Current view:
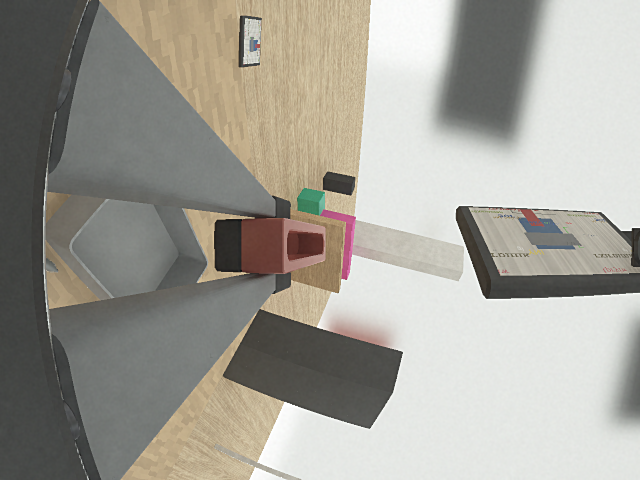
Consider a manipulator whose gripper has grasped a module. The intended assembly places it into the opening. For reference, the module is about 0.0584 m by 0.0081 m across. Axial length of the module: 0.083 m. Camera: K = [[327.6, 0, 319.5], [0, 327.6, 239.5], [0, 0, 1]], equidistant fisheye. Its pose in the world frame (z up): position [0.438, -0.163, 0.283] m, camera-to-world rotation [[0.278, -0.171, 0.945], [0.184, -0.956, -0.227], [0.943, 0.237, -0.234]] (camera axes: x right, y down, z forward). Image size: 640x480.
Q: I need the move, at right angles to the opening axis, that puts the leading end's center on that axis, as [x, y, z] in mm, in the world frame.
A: [0.0, 0.0, 0.0]

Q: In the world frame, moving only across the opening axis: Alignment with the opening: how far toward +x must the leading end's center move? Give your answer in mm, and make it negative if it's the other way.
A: 0.0

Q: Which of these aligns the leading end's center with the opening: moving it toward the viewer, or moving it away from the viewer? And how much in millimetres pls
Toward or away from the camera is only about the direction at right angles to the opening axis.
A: 0.0 mm

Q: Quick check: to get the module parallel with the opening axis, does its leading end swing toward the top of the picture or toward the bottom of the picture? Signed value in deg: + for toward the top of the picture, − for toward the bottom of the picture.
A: -1

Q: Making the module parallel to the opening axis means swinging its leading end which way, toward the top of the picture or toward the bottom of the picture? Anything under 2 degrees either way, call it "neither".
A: neither

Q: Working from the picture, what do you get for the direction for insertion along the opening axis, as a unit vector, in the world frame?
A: [-0.08, -0.23, -0.97]

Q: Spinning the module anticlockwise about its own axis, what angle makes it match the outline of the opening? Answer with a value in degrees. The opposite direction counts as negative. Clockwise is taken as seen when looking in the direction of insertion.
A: -31

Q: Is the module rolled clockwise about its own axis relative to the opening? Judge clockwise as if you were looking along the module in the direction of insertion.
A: No

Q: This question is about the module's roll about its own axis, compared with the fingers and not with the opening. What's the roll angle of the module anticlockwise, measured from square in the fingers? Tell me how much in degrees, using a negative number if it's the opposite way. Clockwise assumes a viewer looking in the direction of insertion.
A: 31

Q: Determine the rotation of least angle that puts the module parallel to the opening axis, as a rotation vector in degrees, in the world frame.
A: [-1, 0, 0]
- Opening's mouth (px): (309,244)
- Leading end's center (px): (468,244)
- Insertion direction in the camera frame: [-0.98, 0.00, 0.20]
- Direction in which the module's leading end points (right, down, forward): [-0.98, -0.02, 0.19]
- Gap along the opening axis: 62.4 mm
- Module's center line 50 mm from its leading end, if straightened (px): (575,244)
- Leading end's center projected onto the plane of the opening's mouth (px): (309,244)
